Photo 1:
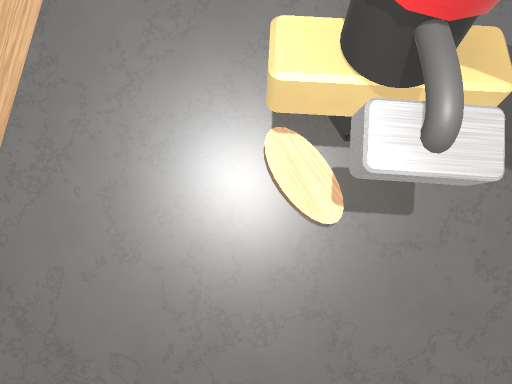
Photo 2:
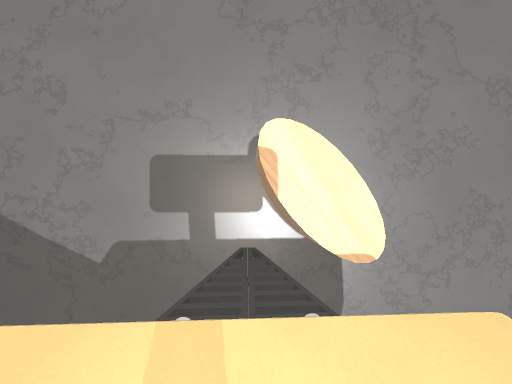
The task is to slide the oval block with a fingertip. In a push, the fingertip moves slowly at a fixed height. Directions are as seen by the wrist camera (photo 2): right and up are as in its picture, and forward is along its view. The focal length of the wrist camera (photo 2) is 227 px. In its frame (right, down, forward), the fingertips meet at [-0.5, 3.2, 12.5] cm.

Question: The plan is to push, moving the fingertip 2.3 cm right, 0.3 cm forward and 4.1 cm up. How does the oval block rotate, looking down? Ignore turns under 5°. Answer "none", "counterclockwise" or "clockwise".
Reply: clockwise

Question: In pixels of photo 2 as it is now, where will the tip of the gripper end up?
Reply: [289, 176]

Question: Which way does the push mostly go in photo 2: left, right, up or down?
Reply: up

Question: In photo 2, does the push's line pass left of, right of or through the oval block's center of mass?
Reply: Left of it
